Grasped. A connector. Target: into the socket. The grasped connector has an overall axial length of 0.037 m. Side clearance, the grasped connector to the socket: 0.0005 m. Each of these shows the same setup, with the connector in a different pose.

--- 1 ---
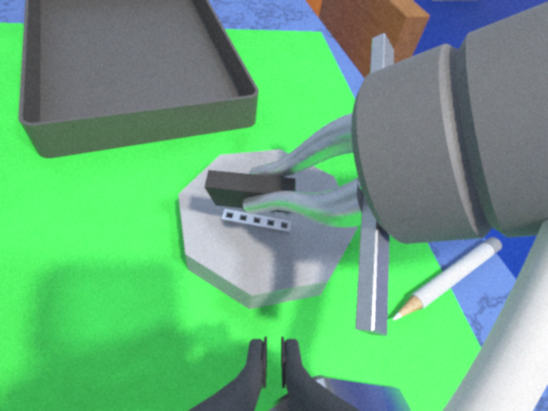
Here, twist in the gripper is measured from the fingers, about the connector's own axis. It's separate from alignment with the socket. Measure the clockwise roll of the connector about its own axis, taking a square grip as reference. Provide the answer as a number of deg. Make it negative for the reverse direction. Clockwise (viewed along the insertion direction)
-1

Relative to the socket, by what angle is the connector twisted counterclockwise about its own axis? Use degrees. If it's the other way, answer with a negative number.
+1

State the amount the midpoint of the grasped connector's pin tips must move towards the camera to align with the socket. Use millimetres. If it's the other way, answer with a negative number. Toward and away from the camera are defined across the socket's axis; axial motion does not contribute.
0.0

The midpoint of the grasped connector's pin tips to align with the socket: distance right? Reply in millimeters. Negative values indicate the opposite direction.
-0.2
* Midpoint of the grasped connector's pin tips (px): [258, 210]

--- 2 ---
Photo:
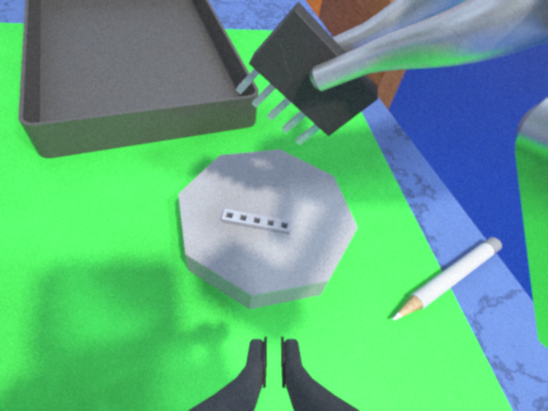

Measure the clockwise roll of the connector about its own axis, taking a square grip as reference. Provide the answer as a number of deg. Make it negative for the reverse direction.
+1

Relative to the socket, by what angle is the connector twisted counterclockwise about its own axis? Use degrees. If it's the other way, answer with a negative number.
-4

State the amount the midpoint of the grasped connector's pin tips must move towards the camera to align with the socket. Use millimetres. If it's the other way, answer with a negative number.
-2.4

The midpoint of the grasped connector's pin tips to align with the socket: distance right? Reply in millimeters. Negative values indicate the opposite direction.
+0.3
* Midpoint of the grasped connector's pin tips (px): [269, 117]

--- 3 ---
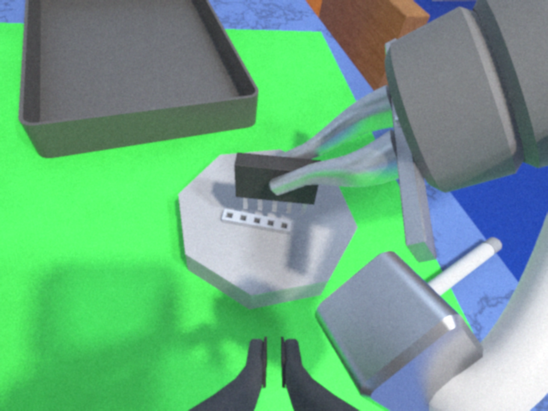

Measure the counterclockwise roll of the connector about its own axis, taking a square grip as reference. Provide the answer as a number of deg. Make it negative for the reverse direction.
+3

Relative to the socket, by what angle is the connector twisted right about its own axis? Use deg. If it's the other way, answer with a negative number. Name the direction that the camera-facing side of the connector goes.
+3

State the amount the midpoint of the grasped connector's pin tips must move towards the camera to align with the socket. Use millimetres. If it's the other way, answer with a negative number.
+2.2

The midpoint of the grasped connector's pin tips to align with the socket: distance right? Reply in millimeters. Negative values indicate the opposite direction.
-8.8
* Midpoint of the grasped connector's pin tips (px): [274, 210]

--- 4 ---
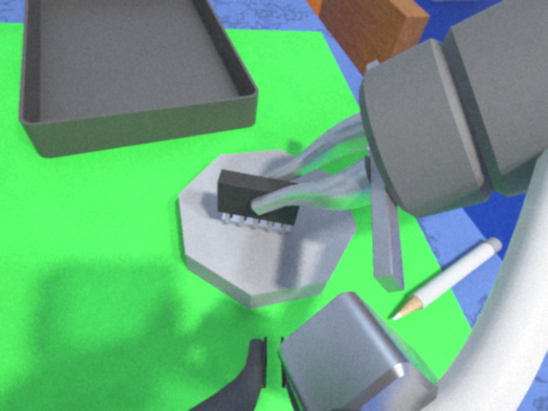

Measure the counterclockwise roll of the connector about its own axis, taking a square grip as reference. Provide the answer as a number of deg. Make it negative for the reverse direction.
0

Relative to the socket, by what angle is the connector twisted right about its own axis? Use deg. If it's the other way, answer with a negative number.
0

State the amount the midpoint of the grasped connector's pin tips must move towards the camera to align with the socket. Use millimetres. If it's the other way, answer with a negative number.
-4.8

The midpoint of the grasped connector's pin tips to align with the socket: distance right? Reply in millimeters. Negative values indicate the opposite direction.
+0.4
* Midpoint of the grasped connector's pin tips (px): [255, 226]

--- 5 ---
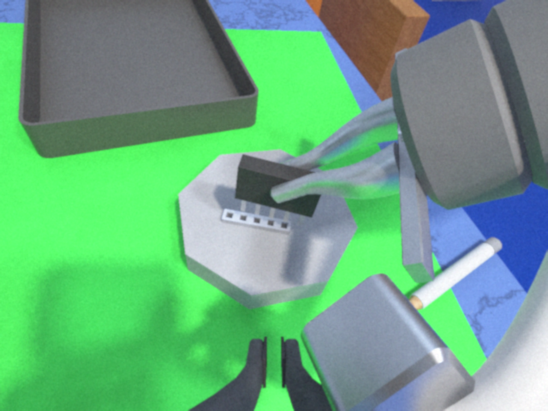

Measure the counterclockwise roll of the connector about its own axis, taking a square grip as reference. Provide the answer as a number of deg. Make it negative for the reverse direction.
0

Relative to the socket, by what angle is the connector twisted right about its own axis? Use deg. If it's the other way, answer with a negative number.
-3

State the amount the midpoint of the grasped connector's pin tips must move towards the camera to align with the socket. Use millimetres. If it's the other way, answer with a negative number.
-2.1

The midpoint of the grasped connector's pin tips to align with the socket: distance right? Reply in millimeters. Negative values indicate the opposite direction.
-7.6
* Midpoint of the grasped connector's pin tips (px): [271, 216]

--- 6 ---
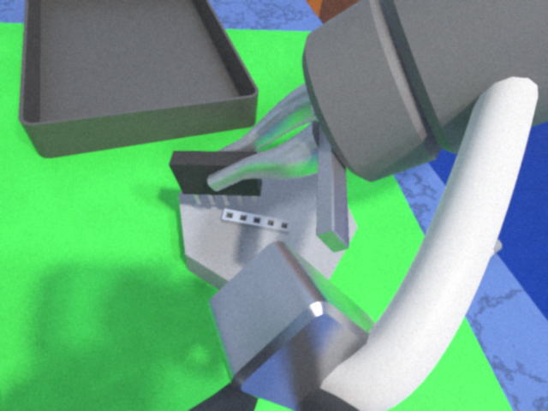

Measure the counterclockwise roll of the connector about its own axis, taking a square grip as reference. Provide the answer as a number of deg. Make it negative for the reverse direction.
0

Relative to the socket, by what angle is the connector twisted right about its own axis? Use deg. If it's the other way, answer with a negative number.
+3

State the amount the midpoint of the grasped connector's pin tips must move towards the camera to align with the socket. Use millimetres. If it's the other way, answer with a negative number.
+3.5

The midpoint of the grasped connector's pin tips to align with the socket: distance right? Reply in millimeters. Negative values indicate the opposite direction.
+17.1
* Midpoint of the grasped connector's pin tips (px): [227, 203]

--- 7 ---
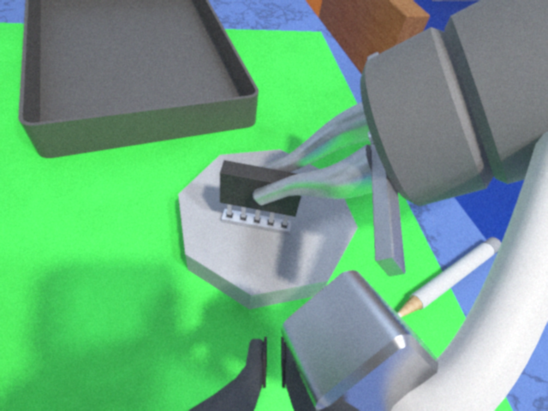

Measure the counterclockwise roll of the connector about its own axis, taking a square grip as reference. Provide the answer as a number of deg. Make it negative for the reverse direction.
0

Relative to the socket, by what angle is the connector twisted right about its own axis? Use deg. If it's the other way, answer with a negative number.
0

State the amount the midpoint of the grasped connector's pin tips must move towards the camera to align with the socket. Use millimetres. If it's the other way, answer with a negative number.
0.0

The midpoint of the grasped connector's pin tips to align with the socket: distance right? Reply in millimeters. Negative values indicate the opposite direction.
0.0
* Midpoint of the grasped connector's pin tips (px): [257, 218]

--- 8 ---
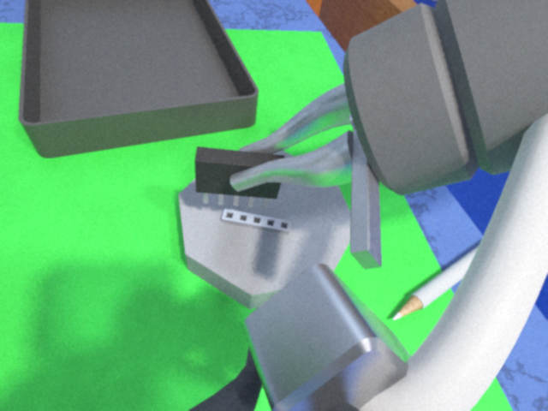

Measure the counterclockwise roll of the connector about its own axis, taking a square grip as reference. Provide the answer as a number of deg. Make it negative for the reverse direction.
+9

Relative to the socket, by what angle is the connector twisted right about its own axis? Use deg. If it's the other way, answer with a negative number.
+9

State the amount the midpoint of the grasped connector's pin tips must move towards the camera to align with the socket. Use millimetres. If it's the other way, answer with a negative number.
+0.7

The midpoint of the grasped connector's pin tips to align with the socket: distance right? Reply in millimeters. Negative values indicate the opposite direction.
+12.6
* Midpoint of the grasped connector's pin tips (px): [235, 203]
